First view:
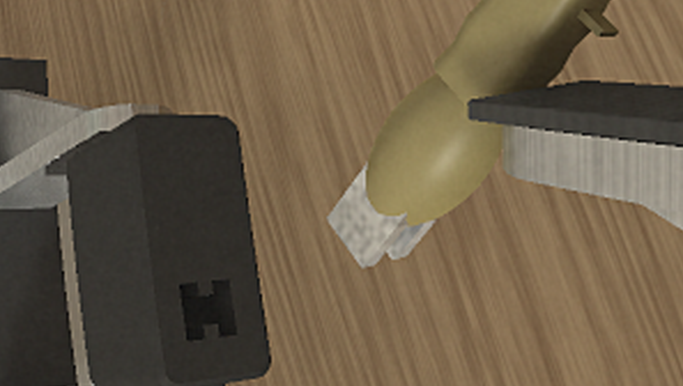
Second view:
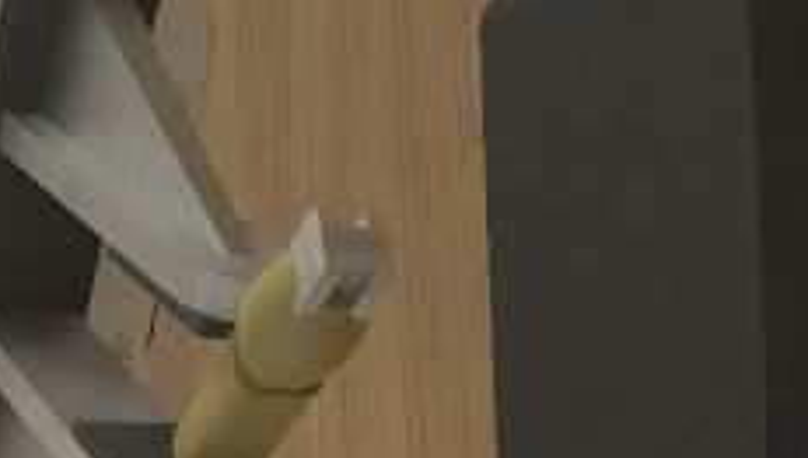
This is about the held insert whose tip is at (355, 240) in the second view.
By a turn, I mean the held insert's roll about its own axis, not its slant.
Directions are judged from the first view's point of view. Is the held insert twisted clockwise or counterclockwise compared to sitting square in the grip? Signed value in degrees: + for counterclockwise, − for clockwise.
-7

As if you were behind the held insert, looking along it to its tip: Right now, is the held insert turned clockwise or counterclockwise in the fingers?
clockwise

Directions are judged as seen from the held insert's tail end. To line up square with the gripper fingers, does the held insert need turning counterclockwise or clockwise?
counterclockwise

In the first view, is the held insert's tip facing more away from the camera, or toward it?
away
